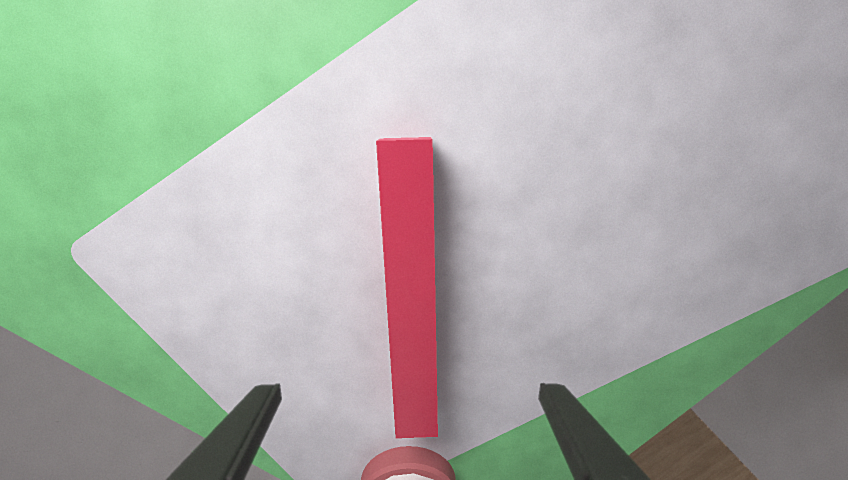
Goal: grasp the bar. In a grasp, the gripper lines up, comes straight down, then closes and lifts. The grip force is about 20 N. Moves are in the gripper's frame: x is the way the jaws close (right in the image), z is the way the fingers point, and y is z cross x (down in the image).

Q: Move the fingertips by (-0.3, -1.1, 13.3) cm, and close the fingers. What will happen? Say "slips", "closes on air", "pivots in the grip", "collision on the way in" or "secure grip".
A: closes on air

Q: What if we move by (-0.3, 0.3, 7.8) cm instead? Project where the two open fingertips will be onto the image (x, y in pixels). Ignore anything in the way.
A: (330, 282) and (480, 283)

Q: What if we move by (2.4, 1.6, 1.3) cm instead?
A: (374, 400) and (591, 399)

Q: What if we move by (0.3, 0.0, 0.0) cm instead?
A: (293, 390) and (550, 390)
